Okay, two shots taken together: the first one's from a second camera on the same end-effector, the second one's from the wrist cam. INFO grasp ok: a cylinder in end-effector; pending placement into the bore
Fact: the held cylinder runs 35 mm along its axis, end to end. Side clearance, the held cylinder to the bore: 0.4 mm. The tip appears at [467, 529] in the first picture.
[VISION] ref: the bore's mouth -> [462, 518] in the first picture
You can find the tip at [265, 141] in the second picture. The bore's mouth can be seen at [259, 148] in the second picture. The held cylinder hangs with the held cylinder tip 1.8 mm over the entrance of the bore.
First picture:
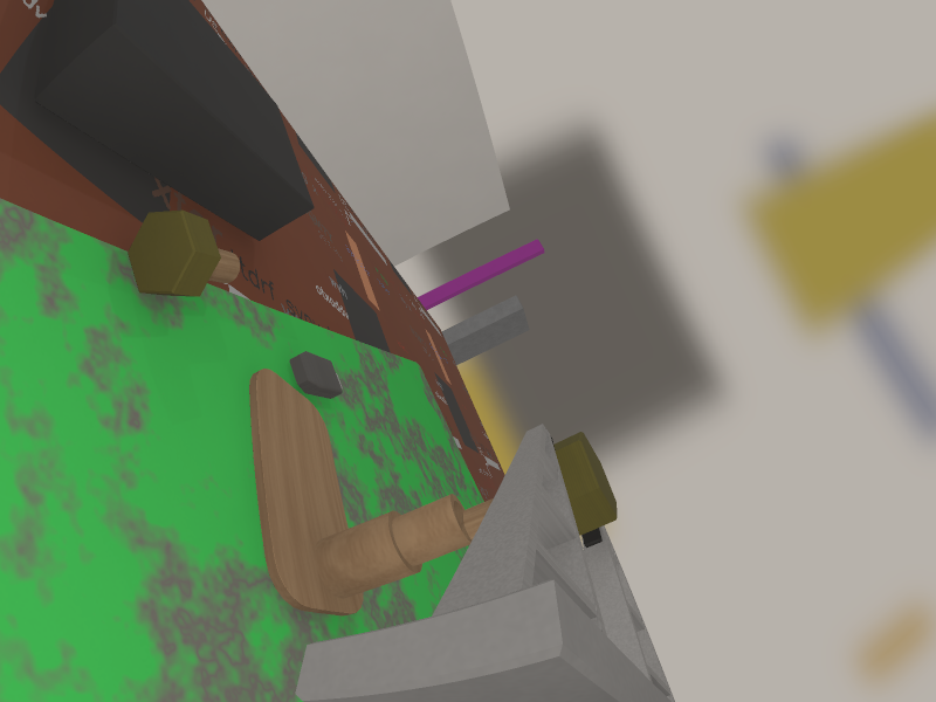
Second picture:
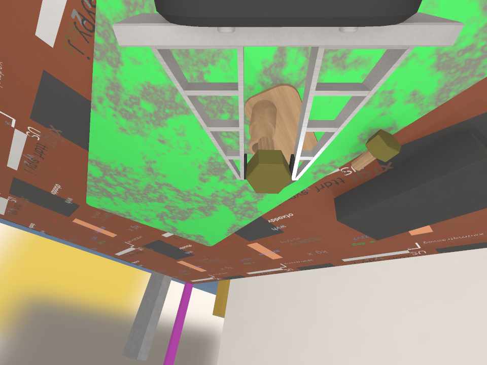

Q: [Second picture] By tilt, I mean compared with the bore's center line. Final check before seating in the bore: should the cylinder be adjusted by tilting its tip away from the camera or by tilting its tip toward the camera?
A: It should be adjusted by tilting its tip 9° toward the camera.
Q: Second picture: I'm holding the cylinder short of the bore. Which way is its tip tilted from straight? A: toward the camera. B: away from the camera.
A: B
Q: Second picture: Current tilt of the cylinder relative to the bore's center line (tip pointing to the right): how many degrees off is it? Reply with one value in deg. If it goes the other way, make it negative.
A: -6
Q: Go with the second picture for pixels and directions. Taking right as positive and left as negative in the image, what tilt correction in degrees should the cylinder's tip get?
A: 6°
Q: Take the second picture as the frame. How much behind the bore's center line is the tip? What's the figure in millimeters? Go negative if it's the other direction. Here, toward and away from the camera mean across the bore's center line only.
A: -8.1
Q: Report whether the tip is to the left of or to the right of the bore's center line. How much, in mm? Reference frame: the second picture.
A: 3.1 mm right
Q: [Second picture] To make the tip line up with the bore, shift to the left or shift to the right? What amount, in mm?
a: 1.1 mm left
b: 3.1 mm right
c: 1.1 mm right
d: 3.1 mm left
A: d
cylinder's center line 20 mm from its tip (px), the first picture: [541, 499]
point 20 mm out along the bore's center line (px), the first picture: [532, 487]
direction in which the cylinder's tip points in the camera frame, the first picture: [-0.86, 0.46, 0.23]
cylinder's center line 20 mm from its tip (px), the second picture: [267, 161]
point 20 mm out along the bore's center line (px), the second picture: [257, 172]
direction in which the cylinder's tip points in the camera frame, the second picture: [0.02, -0.69, 0.73]
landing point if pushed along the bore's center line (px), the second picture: [265, 139]
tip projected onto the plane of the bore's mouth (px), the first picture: [460, 532]
